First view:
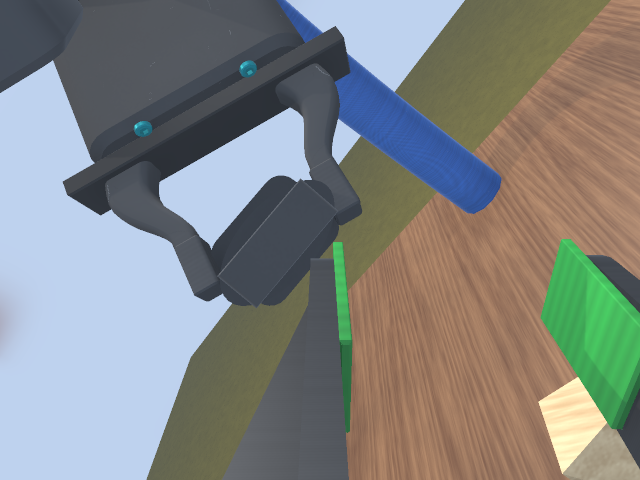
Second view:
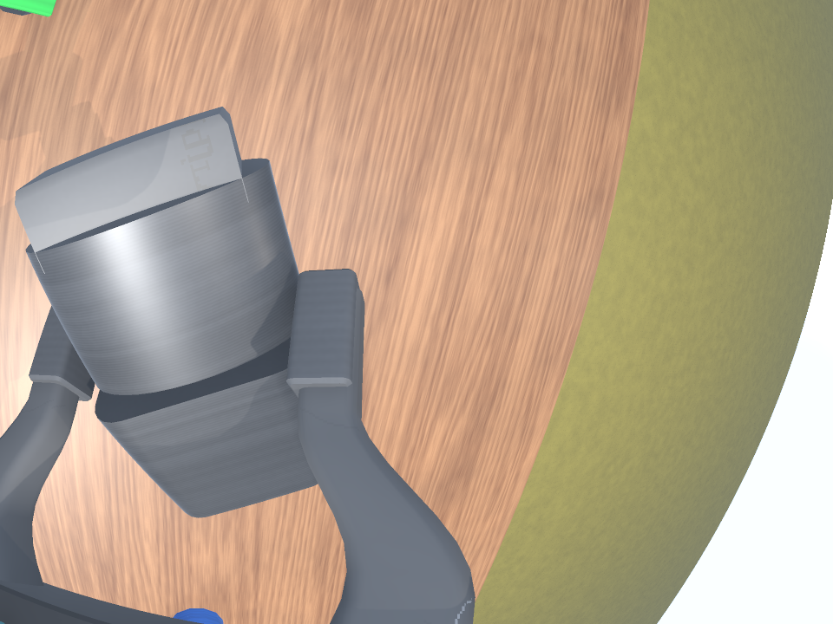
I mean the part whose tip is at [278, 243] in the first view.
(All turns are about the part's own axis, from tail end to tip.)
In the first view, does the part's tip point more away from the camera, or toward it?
Toward
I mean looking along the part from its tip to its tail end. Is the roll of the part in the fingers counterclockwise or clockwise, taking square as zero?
Counterclockwise
